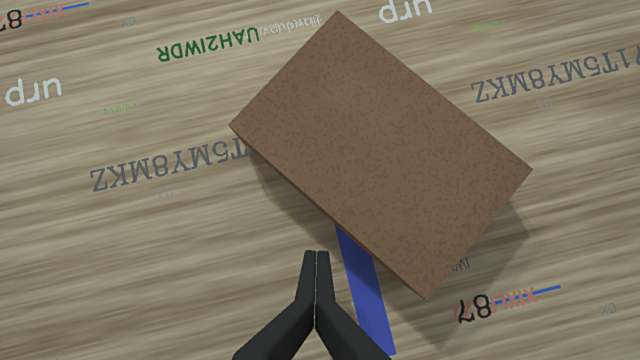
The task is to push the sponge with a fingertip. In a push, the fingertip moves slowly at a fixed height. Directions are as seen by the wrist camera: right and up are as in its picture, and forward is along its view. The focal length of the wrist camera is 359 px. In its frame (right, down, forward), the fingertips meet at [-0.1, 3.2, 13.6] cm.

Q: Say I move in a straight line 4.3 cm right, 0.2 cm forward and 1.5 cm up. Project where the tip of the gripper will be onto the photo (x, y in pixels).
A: [428, 225]

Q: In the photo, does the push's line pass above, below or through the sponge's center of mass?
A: Below it

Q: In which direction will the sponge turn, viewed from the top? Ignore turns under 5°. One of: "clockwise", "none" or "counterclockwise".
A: counterclockwise
